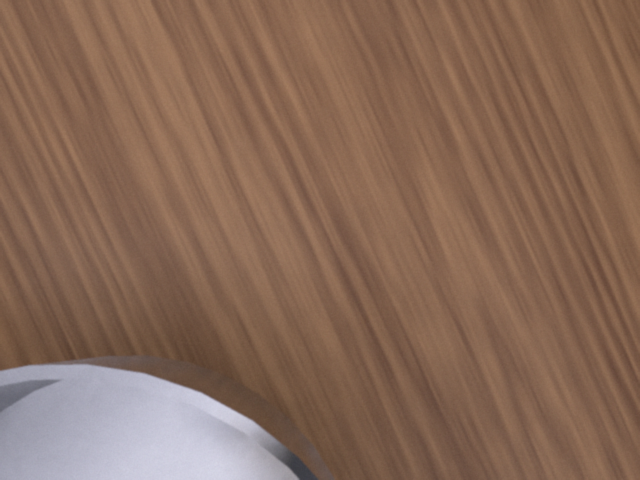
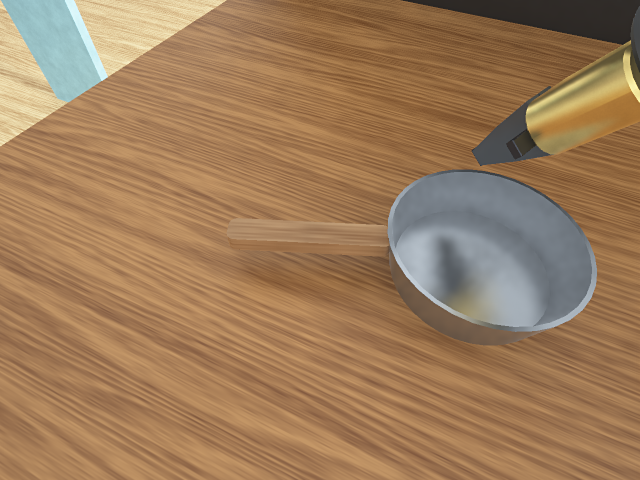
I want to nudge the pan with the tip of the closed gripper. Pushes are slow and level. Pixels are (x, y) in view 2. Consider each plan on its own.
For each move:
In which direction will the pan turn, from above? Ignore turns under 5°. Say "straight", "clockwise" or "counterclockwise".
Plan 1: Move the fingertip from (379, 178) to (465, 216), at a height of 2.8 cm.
clockwise
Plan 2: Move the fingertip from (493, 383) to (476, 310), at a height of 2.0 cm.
straight
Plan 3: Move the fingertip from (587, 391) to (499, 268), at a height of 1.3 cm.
counterclockwise
